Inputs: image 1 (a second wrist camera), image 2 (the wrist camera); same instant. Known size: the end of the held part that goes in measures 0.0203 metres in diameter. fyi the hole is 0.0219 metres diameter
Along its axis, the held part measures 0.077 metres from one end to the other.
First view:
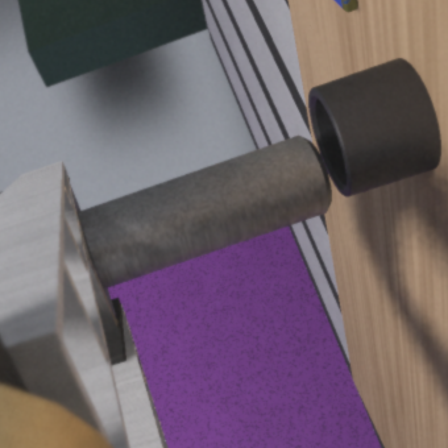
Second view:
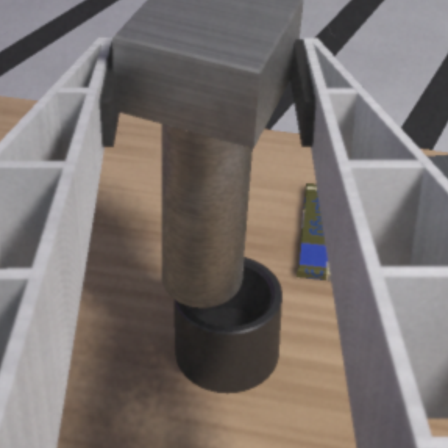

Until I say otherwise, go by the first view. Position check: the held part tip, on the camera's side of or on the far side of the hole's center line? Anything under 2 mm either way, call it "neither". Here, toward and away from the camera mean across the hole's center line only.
Far side
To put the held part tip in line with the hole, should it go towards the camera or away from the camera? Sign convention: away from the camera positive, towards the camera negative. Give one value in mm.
-3.0
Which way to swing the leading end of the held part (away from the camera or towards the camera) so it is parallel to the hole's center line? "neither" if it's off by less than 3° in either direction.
Towards
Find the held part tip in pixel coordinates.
(316, 172)
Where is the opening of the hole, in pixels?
(327, 143)
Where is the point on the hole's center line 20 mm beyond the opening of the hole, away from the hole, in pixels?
(247, 170)
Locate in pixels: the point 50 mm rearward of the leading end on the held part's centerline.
(123, 239)
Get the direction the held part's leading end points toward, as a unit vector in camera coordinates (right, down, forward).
[0.94, -0.33, -0.04]
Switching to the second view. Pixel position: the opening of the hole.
(228, 291)
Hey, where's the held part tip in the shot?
(201, 279)
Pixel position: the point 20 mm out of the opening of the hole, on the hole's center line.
(229, 228)
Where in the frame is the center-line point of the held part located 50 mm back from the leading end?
(208, 121)
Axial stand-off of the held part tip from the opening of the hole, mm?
4.0 mm
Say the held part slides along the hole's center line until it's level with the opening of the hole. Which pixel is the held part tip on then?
(201, 291)
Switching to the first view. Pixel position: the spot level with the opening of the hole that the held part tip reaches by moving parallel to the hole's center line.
(333, 167)
